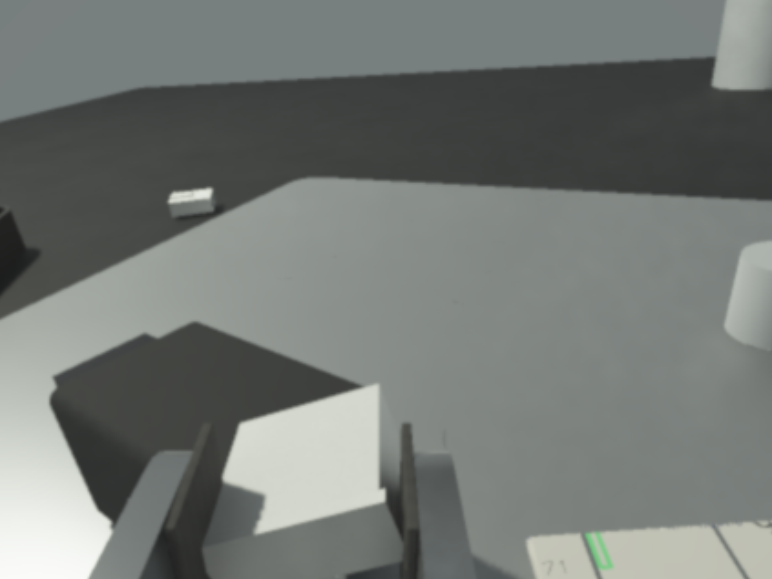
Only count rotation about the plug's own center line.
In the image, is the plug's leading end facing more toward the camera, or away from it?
Away
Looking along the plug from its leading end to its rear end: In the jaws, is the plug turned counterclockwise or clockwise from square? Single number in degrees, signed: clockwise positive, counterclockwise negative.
19
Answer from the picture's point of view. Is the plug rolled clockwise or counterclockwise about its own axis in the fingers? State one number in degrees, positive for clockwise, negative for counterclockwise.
-19
